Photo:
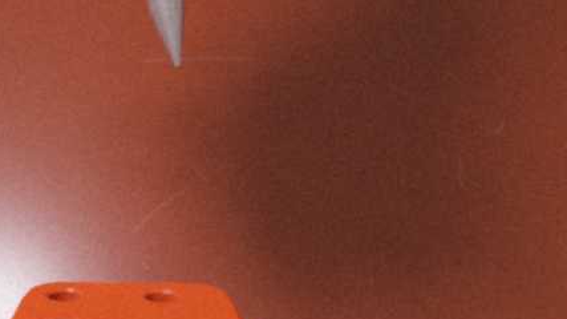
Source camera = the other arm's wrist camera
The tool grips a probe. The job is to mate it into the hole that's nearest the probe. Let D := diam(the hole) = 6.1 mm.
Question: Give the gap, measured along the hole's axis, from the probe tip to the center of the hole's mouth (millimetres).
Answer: 36.1 mm

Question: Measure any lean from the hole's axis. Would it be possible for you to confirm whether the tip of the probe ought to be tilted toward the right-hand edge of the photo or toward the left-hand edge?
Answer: It ought to be tilted toward the left-hand edge.

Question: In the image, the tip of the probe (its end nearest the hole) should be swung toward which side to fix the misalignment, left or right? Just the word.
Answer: left

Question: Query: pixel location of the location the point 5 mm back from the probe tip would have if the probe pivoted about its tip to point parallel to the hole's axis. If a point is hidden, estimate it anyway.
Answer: (179, 28)

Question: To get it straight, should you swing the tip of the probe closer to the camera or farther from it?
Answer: farther

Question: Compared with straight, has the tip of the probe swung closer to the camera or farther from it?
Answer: closer

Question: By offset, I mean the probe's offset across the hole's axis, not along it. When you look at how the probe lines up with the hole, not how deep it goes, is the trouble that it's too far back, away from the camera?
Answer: Yes

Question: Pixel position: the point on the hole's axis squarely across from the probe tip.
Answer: (172, 66)

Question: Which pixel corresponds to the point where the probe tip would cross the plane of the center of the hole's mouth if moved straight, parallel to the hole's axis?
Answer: (166, 291)

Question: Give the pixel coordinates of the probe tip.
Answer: (177, 67)
